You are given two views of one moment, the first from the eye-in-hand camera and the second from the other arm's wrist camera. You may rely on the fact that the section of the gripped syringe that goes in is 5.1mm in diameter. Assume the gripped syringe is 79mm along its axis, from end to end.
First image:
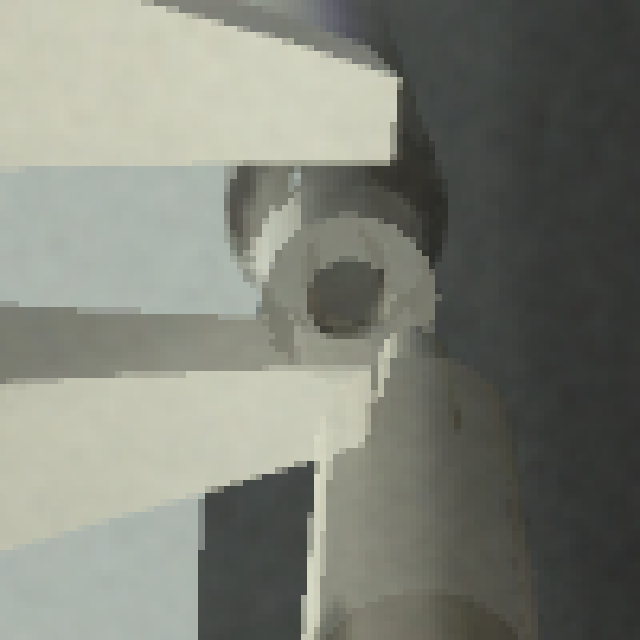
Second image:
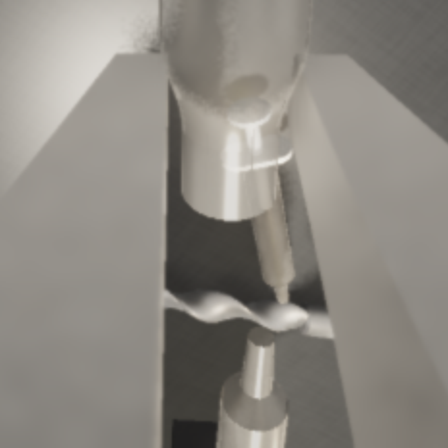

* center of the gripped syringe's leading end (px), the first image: (414, 358)
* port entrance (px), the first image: (349, 299)
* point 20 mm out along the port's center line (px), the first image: (365, 398)
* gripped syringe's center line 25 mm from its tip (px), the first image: (419, 560)
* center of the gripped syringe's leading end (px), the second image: (261, 336)
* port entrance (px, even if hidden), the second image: (228, 188)
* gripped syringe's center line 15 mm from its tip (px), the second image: (253, 414)
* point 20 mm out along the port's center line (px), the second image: (224, 303)
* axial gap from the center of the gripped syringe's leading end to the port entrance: 28.6 mm
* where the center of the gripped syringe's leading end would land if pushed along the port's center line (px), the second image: (270, 179)
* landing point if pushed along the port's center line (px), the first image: (383, 222)

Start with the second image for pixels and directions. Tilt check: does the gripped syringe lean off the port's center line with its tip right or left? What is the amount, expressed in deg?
right, 3°

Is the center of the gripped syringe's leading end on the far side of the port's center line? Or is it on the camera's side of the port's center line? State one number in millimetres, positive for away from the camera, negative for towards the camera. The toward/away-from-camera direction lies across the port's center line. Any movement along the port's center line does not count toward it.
2.8

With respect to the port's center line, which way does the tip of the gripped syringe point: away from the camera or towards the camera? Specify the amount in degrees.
away, 4°
